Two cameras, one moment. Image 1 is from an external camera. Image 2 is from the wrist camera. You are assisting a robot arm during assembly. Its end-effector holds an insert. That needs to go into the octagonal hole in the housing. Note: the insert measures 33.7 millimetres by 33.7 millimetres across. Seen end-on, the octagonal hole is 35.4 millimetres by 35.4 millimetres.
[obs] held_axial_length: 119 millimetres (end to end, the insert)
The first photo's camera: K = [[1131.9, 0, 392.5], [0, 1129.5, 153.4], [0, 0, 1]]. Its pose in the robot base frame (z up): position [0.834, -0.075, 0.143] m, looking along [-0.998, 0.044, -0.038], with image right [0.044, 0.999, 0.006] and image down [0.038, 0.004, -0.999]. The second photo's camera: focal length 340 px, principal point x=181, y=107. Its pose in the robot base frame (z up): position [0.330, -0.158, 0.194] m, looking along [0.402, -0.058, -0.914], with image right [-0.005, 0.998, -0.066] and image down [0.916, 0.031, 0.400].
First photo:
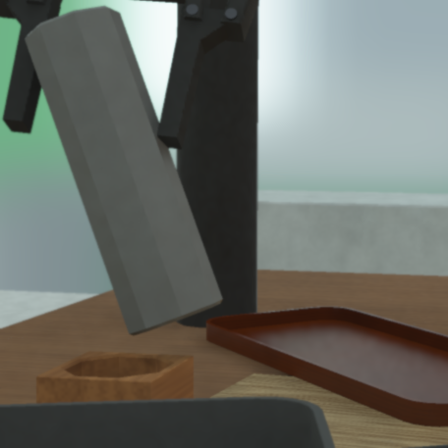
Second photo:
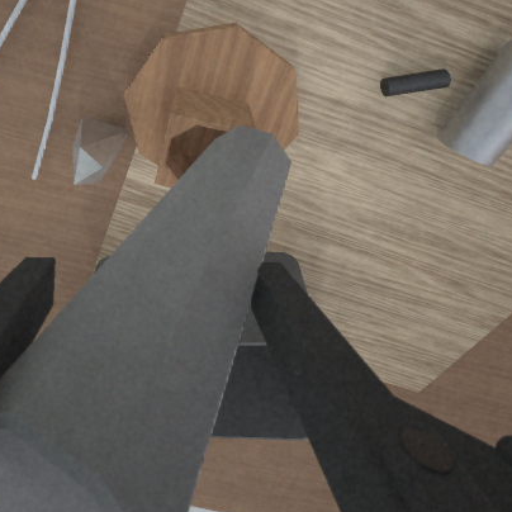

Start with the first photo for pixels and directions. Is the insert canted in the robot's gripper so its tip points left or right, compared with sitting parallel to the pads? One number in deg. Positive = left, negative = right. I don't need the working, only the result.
-26
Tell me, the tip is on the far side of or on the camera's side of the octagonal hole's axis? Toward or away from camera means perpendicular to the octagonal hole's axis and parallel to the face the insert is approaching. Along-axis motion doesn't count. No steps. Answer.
far side
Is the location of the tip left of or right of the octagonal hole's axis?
right
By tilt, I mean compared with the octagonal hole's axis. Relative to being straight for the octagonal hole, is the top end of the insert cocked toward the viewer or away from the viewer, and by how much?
Away from the viewer, 9°
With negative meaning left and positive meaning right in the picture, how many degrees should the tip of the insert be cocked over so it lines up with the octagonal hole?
-19°
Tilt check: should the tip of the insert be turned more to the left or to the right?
left
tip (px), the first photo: x=177, y=319
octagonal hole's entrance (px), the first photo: x=118, y=365
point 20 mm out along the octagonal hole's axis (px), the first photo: x=117, y=310
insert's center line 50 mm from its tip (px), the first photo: x=132, y=193
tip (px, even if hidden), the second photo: x=249, y=162
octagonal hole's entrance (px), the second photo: x=203, y=160
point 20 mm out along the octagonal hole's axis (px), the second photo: x=202, y=184
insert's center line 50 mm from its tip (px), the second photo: x=212, y=229
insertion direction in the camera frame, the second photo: [0.07, -0.40, 0.91]
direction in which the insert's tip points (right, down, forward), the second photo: [0.41, -0.28, 0.87]
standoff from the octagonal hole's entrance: 15 mm
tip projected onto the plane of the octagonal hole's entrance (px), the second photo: x=245, y=145
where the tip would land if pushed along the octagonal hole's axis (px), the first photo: x=177, y=359
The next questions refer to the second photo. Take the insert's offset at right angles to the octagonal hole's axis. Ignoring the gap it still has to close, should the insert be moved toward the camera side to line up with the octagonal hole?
No
